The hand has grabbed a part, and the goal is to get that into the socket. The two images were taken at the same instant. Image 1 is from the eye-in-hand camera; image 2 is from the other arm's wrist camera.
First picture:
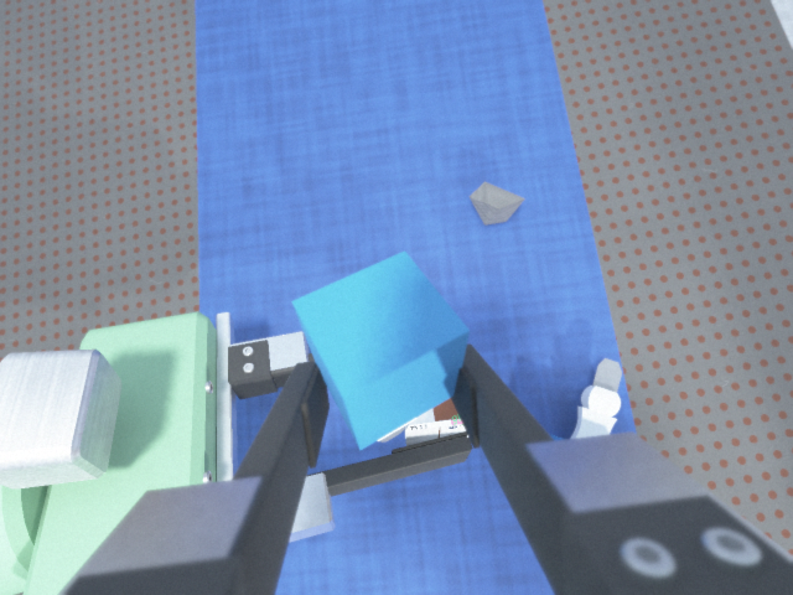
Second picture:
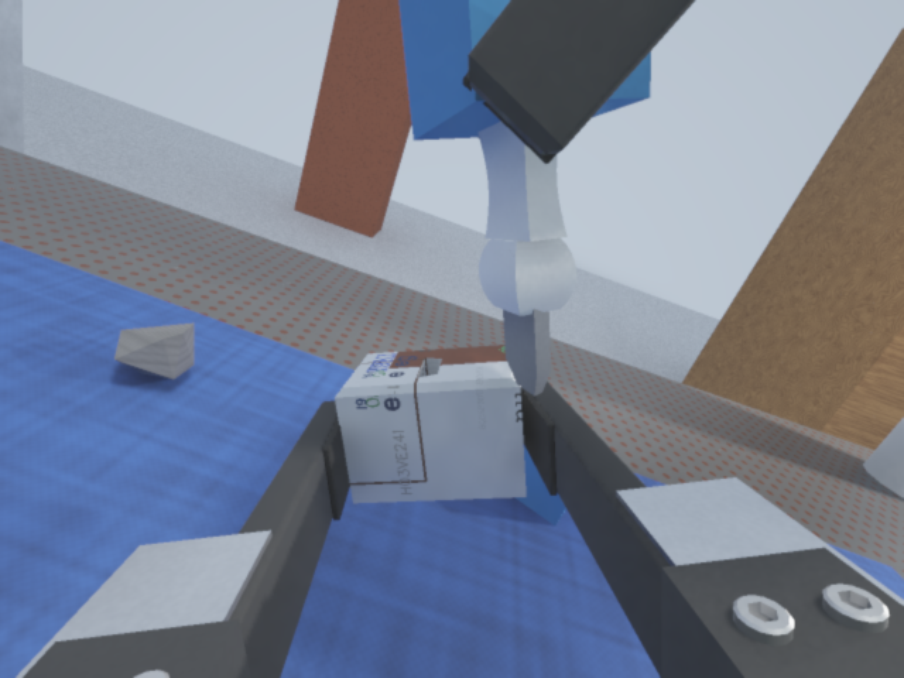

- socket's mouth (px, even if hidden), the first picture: (427, 379)
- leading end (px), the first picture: (391, 435)
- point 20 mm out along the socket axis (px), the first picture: (427, 354)
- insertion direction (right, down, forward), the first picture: [0.04, 0.60, 0.80]
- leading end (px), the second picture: (530, 388)
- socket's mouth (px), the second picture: (430, 366)
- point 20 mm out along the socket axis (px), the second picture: (420, 277)
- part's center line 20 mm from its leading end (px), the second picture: (524, 281)
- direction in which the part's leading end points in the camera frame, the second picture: [0.09, 0.96, 0.27]
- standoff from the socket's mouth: 0 mm
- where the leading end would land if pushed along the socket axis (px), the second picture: (530, 389)
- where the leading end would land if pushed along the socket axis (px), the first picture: (391, 435)
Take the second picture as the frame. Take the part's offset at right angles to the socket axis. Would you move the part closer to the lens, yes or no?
No
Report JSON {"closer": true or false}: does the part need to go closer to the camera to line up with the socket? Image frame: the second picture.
{"closer": false}
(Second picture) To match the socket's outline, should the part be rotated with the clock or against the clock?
with
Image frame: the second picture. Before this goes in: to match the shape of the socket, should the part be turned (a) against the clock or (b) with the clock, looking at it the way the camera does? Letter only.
b
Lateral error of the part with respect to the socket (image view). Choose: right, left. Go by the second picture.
Right
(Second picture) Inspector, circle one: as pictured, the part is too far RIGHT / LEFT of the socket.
Right
